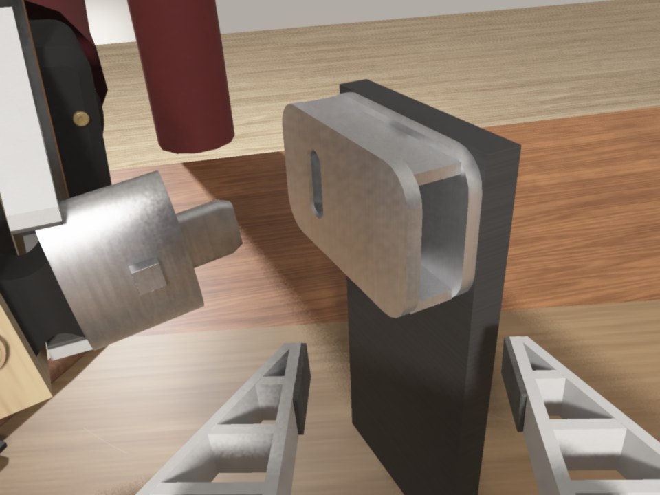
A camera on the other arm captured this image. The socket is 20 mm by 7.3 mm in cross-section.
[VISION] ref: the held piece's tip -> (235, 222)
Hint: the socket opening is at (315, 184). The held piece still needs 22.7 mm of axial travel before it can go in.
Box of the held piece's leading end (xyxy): [229, 201, 242, 244]
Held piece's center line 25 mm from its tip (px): (154, 252)
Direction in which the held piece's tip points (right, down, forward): [0.88, -0.35, 0.31]
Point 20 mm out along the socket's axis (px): (250, 200)
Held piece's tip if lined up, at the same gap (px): (241, 203)

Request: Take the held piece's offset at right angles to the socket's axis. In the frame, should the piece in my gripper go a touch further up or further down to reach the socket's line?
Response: up

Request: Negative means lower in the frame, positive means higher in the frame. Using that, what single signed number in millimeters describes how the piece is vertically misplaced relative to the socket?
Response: -5.1 mm

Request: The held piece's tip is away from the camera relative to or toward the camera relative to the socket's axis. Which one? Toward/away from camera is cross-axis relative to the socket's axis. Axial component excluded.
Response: Away

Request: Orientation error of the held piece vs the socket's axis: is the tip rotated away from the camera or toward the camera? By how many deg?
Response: 3° toward

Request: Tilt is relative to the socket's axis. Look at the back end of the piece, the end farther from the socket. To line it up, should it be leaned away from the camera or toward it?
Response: Toward it

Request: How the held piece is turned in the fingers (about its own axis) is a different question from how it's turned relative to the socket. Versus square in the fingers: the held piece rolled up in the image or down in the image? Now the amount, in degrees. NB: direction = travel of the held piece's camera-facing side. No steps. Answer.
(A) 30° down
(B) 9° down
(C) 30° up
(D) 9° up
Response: D

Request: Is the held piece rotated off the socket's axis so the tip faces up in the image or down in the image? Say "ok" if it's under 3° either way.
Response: Up
